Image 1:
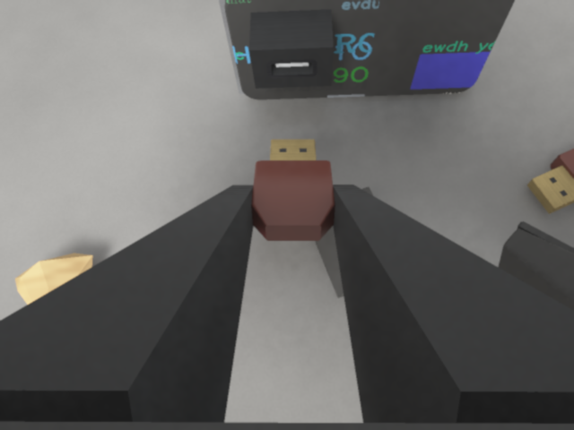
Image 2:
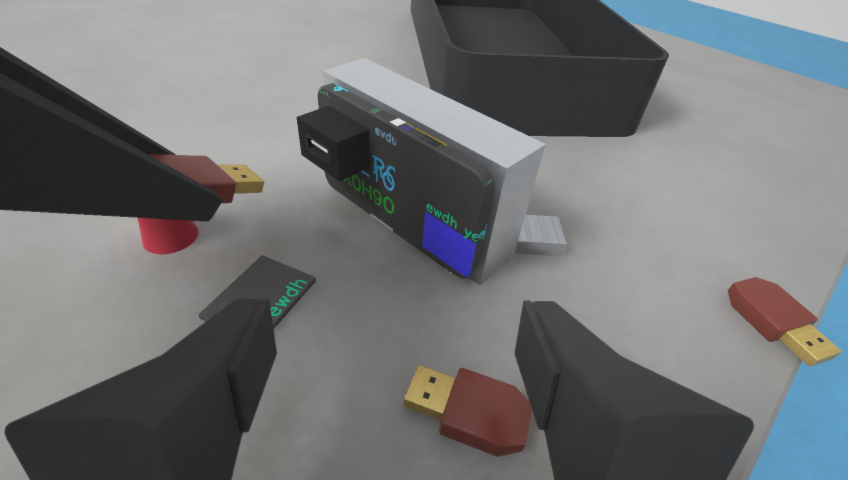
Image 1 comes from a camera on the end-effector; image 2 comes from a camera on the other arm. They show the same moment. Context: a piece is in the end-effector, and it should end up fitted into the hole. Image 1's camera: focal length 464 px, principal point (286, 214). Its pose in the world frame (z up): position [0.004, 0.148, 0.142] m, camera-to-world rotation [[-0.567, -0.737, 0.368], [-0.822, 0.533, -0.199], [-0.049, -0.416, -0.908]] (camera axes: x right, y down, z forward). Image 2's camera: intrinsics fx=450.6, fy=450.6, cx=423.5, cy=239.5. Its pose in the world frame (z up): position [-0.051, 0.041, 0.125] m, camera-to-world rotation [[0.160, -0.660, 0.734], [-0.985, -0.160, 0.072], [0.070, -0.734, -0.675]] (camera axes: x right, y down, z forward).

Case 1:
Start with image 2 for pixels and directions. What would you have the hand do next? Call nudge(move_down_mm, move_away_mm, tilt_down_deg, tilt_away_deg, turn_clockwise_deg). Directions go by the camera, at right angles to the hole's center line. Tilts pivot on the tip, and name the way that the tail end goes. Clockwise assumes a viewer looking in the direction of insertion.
nudge(-0.8, -0.6, 19, 15, -2)
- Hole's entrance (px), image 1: (292, 69)
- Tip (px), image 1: (292, 145)
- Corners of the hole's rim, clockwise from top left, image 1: (270, 63), (313, 62), (313, 74), (272, 75)
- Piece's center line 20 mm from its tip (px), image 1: (293, 190)
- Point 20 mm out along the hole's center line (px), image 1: (292, 124)
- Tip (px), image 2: (253, 178)
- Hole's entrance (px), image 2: (317, 149)
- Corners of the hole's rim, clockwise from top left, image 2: (307, 136), (327, 150), (328, 162), (308, 148)
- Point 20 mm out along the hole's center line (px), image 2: (270, 169)
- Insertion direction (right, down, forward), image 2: [0.69, -0.45, 0.57]
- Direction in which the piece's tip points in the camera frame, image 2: [0.59, -0.12, 0.80]
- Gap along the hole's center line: 26 mm
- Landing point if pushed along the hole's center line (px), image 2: (318, 151)
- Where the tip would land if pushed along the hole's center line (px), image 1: (292, 71)
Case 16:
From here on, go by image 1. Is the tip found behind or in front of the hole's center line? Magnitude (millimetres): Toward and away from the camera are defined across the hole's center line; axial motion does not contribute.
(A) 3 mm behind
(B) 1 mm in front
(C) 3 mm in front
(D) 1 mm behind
D
